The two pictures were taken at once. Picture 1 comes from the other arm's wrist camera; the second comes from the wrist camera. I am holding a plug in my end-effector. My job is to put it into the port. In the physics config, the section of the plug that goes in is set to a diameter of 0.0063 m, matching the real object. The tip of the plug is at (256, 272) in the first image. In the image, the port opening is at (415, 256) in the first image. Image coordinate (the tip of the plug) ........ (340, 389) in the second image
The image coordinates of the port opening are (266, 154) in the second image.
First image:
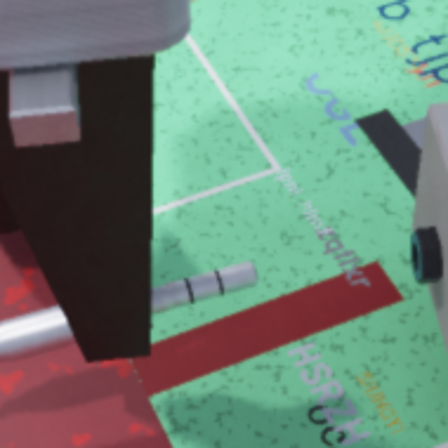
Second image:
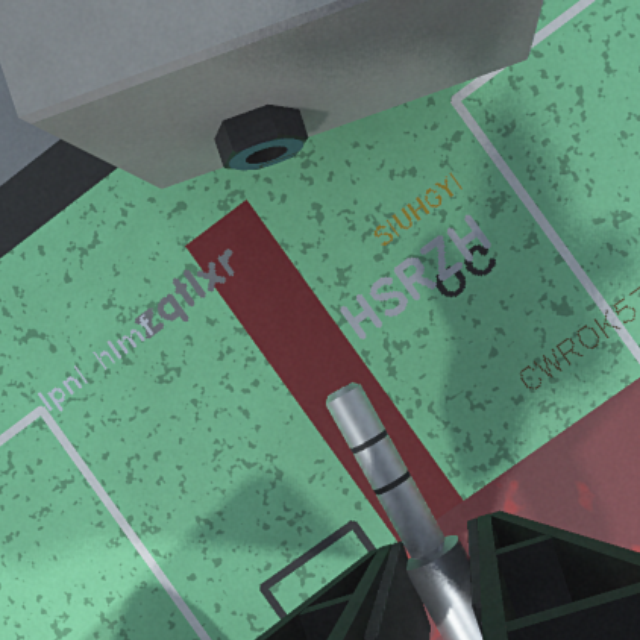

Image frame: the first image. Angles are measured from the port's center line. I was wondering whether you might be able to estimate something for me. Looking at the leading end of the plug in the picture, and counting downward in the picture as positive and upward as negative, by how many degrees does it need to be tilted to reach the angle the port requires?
+9°

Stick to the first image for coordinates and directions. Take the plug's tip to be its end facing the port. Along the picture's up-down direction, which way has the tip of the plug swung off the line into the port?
Upward

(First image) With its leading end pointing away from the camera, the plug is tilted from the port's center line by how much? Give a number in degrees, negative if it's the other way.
5

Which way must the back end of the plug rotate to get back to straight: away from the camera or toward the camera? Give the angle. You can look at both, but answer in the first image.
Away from the camera, 5°

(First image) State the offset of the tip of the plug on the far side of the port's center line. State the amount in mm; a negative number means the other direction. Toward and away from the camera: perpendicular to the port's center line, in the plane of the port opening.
1
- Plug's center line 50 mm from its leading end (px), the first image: (54, 328)
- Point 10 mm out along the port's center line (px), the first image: (374, 261)
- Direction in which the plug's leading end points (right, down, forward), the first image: [0.96, -0.27, 0.12]
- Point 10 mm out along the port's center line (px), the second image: (286, 215)
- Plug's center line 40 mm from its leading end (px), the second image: (460, 606)
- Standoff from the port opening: 39 mm
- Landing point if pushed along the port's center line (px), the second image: (263, 156)
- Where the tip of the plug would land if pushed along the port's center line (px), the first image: (415, 255)

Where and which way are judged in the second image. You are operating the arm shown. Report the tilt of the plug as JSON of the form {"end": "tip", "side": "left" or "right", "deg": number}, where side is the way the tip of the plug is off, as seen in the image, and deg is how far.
{"end": "tip", "side": "left", "deg": 11}
